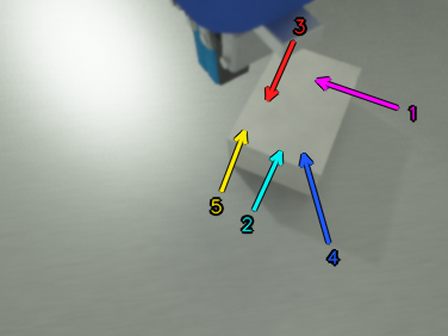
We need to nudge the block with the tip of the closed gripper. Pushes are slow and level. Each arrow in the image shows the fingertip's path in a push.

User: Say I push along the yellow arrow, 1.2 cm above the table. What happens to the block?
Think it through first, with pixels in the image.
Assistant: The push goes from [221, 190] to [244, 132].
In the image, it goes mostly up.
The center of mass is at [295, 115]. Projected to the push's height, it's at [294, 119].
The push's line passes left of the center of mass.
Pushing up, left of the center of mass, turns it clockwise.
Answer: It slides, and turns clockwise by about 25° (seen from above).
